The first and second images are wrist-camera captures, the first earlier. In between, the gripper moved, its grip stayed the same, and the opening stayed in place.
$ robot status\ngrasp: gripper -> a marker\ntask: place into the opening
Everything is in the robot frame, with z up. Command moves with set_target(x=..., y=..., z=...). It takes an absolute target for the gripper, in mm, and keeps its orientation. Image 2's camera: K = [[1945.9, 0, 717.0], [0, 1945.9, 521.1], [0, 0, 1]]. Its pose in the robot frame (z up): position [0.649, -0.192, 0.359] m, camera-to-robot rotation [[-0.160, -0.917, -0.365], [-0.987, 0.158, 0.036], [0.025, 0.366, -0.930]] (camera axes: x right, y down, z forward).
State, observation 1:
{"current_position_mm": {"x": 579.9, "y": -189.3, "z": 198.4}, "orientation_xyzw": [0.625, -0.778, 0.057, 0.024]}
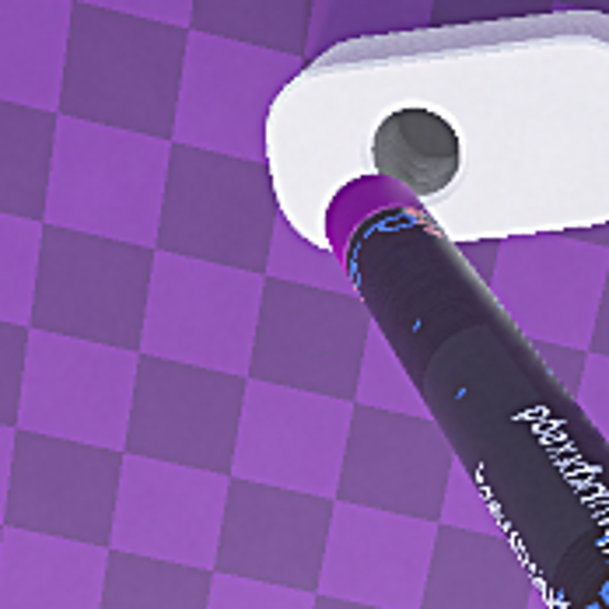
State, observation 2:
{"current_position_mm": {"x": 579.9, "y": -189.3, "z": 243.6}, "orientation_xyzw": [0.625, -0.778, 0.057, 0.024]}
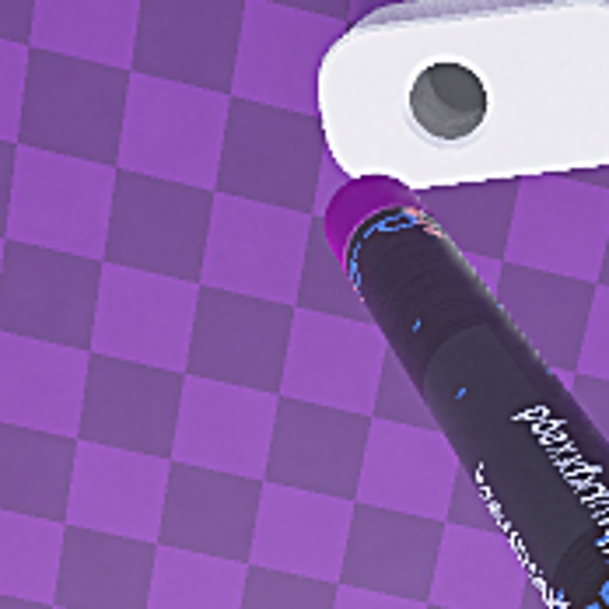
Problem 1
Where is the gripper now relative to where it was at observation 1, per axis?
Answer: {"x": 0.0, "y": 0.0, "z": 45.2}
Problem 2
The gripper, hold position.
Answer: set_target(x=579.9, y=-189.3, z=243.6)
